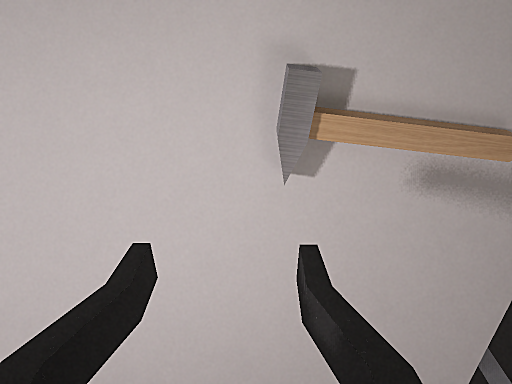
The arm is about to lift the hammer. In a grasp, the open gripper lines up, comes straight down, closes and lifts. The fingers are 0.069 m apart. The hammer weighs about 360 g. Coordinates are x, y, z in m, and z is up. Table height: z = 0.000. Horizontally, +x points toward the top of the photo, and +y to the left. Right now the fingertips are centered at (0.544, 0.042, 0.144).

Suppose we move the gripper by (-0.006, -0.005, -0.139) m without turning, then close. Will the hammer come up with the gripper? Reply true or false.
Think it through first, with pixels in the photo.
Open fingertips: (207, 155) and (286, 156)
Their height above the table: 0.005 m
Way in: a finger hits the hammer at (288, 153).
Answer: false
